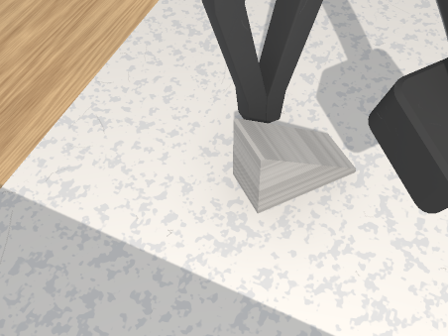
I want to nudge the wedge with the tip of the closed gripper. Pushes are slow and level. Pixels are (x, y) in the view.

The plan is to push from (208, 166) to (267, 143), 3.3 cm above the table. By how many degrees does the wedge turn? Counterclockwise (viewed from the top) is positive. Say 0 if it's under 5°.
0
